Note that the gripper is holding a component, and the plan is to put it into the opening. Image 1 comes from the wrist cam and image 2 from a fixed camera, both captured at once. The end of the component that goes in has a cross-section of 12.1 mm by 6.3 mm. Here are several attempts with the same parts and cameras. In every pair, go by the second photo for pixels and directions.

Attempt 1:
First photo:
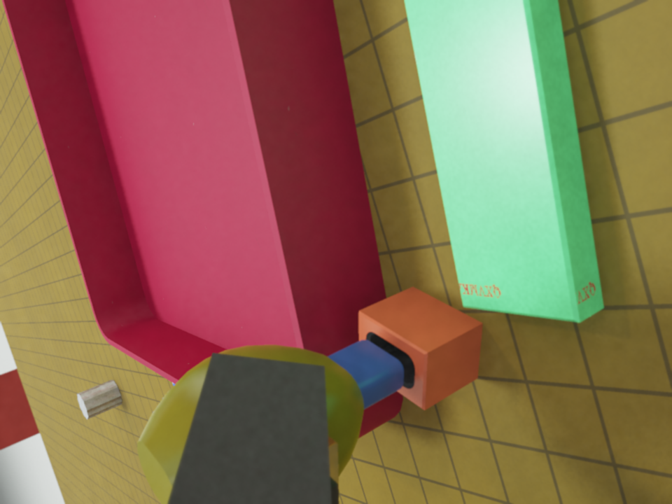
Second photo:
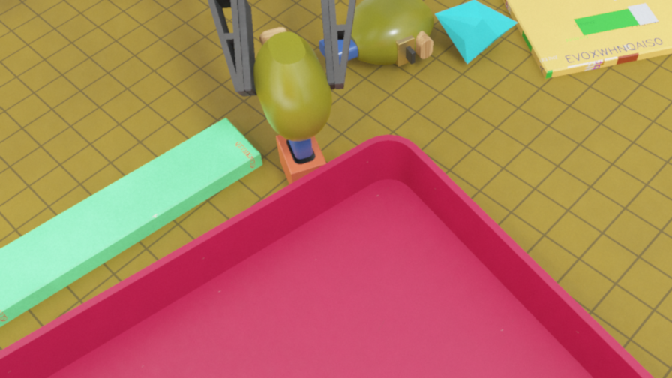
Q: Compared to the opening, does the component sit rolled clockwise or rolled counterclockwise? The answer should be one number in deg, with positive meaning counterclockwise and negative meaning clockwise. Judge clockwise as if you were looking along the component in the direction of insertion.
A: 0.0
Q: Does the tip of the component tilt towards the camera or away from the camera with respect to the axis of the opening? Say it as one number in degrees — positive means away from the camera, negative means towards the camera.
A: -0.1
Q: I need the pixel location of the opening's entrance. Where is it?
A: (300, 148)
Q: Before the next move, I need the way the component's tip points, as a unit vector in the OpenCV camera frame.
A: [0.05, 0.60, 0.80]

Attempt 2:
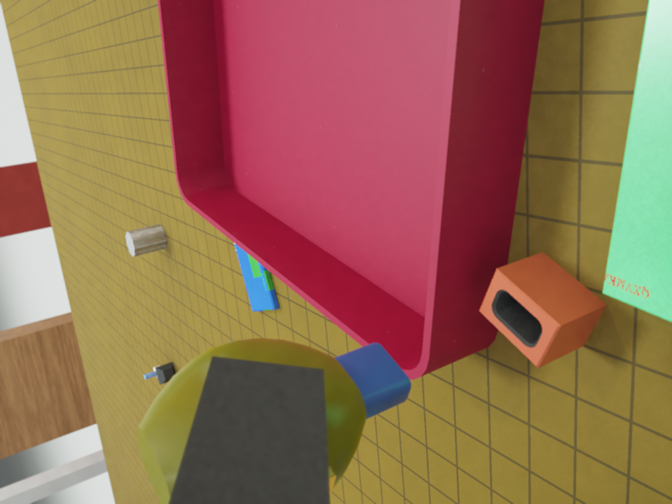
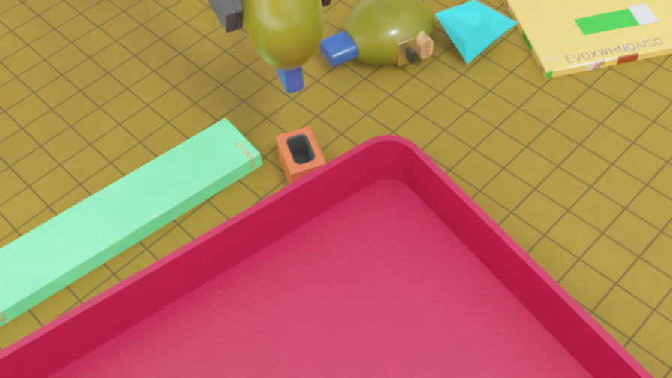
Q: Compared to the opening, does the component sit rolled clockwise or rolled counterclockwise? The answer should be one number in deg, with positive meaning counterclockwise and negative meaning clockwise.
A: 0.0
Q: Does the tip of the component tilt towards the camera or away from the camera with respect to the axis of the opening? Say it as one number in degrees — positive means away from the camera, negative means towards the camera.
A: 0.0
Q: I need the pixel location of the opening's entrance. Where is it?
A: (300, 148)
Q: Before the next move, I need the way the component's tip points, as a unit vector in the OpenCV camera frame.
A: [0.06, 0.60, 0.80]
